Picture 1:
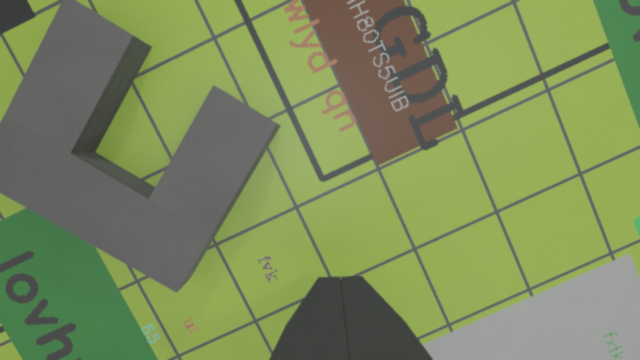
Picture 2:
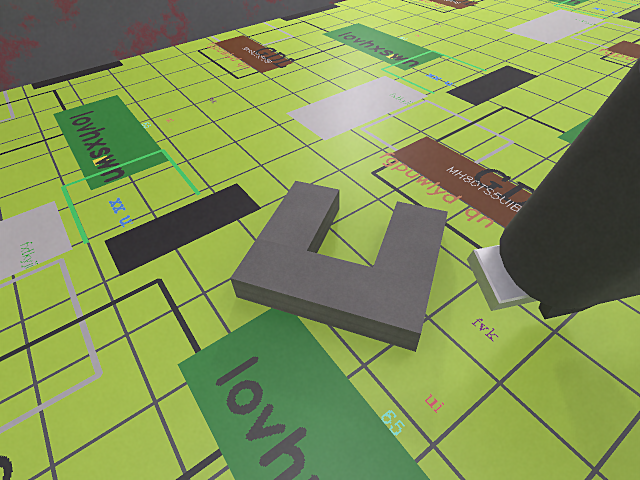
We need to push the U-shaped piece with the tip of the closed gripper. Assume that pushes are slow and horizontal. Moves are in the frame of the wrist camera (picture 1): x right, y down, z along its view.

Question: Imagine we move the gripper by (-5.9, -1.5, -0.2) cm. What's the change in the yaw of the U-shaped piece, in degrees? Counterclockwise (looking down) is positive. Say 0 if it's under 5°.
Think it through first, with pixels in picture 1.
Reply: The push goes from (340, 280) to (174, 241).
In picture 1, it goes mostly left.
The center of mass is at (128, 159).
The push's line passes below the center of mass.
Pushing left, below the center of mass, turns it clockwise.
Answer: -14
